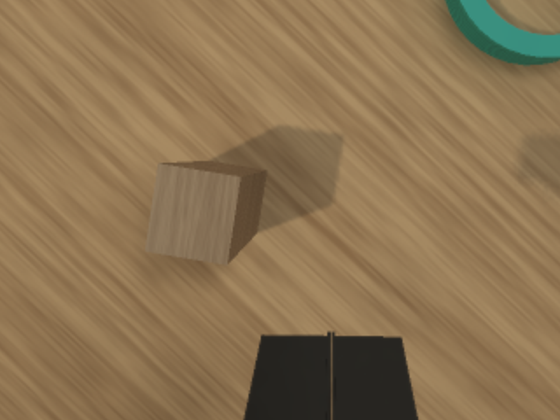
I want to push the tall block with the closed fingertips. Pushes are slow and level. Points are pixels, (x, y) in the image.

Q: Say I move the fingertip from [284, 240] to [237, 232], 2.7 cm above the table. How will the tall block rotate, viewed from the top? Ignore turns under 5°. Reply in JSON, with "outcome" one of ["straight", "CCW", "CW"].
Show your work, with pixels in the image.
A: In the image, it goes mostly left.
The center of mass is at [216, 204]. Projected to the push's height, it's at [223, 201].
The push's line passes below the center of mass.
Pushing left, below the center of mass, turns it clockwise.
Answer: {"outcome": "CW"}
